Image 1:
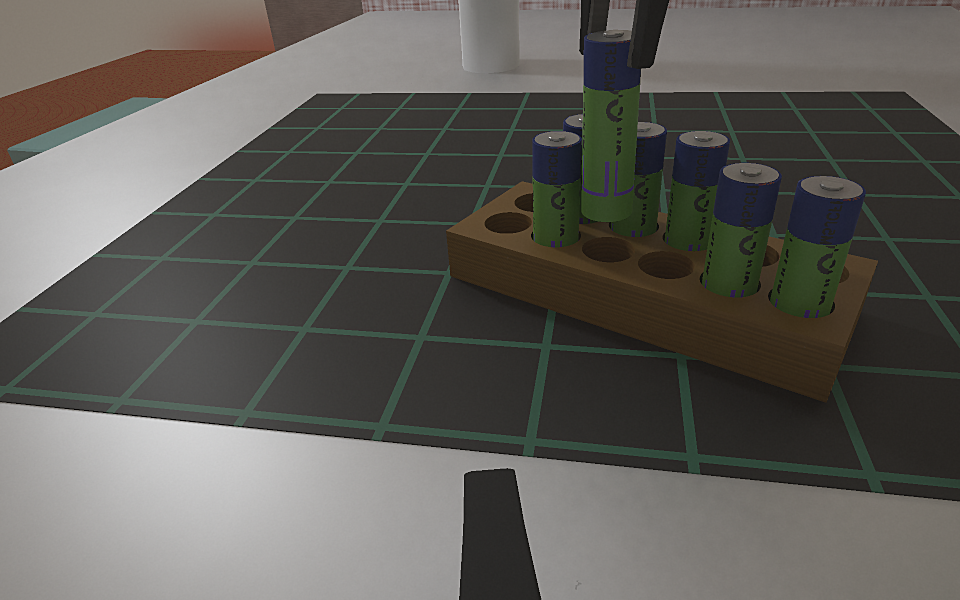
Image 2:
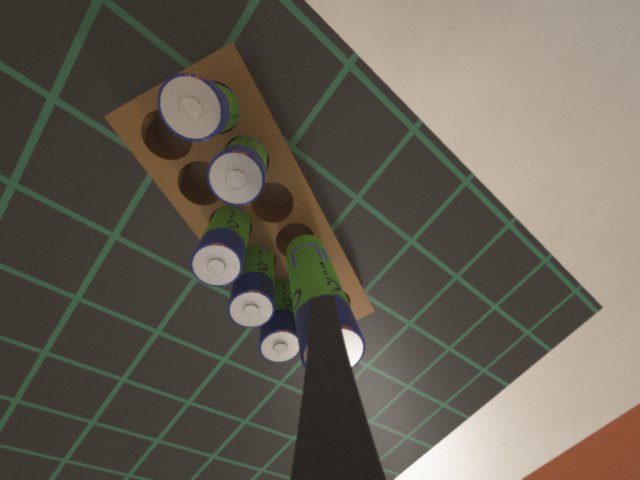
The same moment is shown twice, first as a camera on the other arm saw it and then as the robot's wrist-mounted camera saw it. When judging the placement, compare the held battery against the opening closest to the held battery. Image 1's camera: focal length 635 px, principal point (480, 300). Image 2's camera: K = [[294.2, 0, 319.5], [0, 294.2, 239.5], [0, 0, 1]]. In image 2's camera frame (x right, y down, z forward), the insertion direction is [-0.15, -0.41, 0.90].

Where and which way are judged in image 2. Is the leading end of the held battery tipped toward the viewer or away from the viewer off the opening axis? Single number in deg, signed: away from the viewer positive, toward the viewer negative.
0
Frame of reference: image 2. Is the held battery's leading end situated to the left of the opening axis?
No
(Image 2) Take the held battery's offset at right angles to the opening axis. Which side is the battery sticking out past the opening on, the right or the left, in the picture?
right
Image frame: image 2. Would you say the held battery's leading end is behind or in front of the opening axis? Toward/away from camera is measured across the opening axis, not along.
In front
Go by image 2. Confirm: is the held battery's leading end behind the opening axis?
No
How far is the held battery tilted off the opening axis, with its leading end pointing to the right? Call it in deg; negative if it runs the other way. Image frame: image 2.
-1
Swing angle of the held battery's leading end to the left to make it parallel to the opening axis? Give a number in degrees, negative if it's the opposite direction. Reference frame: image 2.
-1
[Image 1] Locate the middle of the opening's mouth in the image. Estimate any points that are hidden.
(608, 249)
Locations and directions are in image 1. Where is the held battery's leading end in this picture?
(606, 211)
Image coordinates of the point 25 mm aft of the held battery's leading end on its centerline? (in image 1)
(608, 154)
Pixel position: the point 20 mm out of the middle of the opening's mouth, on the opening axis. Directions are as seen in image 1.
(610, 208)
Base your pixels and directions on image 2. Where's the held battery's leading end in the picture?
(305, 252)
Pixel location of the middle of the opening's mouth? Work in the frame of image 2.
(295, 241)
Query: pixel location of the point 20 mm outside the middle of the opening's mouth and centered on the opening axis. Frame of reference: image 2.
(298, 256)
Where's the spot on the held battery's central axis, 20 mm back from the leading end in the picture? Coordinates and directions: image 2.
(311, 272)
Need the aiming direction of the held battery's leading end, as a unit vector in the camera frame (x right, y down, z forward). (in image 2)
[-0.17, -0.41, 0.90]
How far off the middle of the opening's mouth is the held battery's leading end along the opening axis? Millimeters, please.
20.3 mm
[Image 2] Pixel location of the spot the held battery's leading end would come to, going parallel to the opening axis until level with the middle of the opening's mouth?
(302, 237)
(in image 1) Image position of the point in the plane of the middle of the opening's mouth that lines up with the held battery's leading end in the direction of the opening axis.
(604, 253)
